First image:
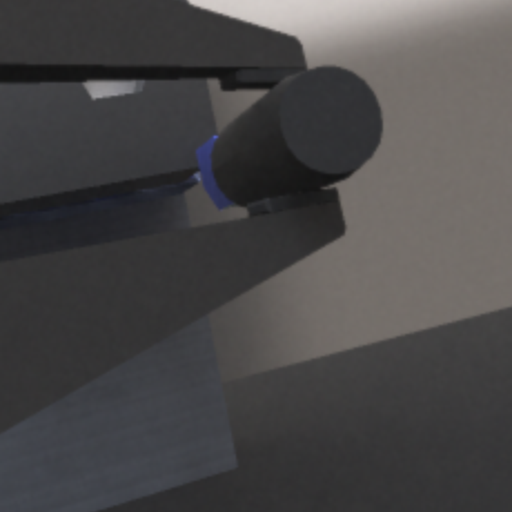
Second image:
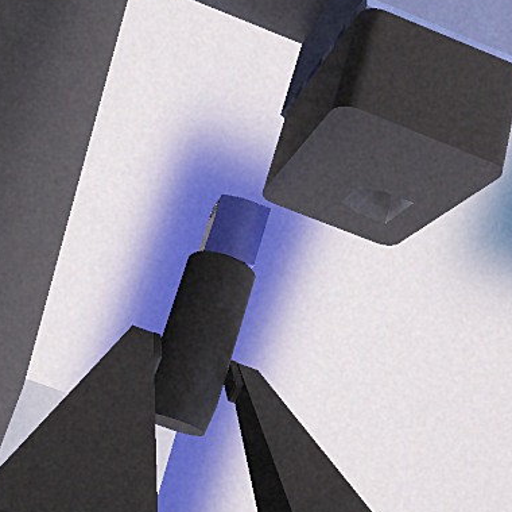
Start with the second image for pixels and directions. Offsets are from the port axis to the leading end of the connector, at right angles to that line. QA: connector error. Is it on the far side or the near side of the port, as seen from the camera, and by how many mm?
Far side, 11 mm
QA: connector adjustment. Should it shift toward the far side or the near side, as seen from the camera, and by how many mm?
Near side, 11 mm
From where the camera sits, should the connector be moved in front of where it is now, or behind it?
in front
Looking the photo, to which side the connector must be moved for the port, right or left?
Right
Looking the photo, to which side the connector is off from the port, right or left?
Left
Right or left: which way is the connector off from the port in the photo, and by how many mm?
Left, 28 mm
